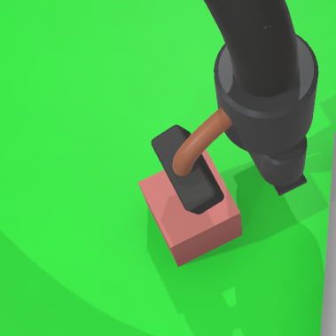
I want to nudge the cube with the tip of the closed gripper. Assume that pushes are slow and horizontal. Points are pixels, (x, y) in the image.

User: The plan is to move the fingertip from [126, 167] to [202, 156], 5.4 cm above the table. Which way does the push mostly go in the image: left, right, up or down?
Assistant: right

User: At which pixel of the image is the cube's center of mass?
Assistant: [191, 209]

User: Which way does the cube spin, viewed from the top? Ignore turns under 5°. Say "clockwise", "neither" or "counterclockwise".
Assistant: clockwise
